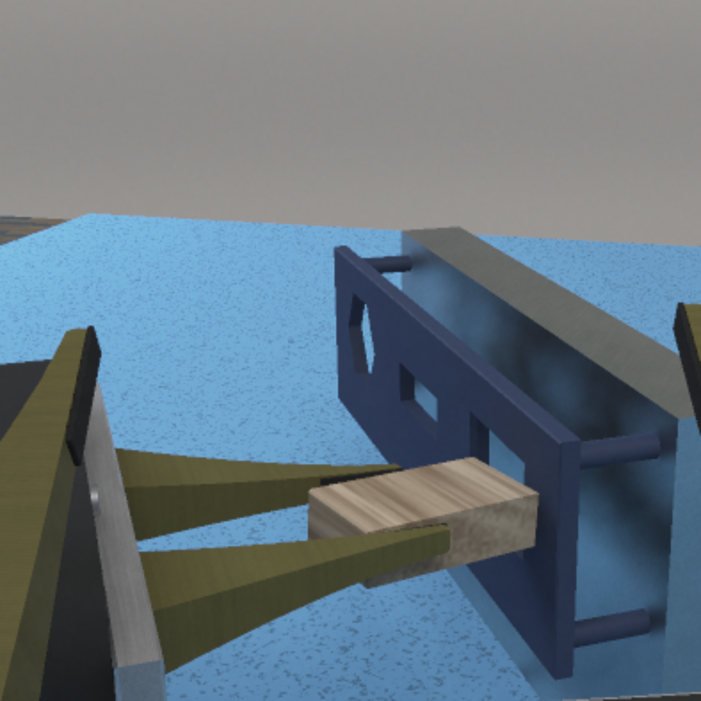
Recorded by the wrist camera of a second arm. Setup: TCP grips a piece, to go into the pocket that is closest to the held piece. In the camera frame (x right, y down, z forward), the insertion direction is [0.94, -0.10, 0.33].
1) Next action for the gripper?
Swing the piece's tail end 3 degrees toward the top of the picture and 16 degrees further from the camera, pivoting on its tip. Move the piece 3.7 mm toward the top of the picture and 13.1 mm further from the camera. Then guide it straight in.
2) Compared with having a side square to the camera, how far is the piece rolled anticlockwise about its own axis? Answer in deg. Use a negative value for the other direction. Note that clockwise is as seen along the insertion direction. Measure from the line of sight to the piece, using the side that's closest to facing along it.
-28
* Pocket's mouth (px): (495, 482)
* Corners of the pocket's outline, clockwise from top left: (471, 419), (521, 467), (520, 551), (471, 495)
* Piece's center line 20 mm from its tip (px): (418, 519)
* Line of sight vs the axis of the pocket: 71 degrees
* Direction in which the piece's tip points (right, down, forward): [0.81, -0.12, 0.58]
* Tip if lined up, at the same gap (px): (480, 484)
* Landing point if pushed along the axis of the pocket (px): (519, 497)
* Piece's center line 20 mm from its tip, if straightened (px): (405, 514)
